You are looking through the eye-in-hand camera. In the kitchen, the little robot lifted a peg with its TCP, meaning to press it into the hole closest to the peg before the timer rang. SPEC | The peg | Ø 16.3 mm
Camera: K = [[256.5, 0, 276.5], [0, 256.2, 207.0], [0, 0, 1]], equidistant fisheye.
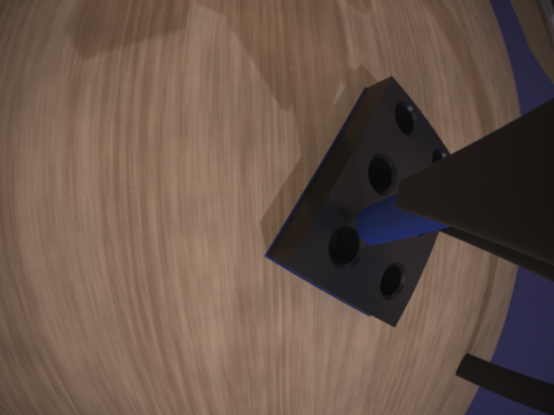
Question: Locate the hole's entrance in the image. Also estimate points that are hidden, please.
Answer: (347, 246)
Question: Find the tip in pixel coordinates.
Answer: (371, 226)
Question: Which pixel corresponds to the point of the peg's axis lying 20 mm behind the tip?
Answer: (404, 215)
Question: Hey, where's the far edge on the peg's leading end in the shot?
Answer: (385, 228)
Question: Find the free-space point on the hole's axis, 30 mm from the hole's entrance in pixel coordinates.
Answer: (396, 257)
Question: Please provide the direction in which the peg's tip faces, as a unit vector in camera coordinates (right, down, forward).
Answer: [-0.31, 0.25, 0.92]
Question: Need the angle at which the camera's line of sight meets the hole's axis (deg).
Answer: 39 deg
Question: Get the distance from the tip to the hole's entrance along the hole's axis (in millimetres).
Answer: 11.9 mm
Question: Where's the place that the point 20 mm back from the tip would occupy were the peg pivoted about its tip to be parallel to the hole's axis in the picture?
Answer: (407, 230)
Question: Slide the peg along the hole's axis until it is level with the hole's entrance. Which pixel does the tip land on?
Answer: (354, 223)
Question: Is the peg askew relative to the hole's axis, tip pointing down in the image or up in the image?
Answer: down
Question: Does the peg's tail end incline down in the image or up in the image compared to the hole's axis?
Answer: up
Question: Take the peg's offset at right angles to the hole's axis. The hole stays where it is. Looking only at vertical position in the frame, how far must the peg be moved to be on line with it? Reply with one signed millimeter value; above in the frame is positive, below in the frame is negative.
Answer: -10.6 mm
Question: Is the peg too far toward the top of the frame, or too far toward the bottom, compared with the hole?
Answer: Too far toward the top
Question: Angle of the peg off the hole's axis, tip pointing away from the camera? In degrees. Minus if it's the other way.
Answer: 7
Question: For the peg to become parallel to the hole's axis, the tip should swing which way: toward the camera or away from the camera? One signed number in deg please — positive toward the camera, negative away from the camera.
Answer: 7
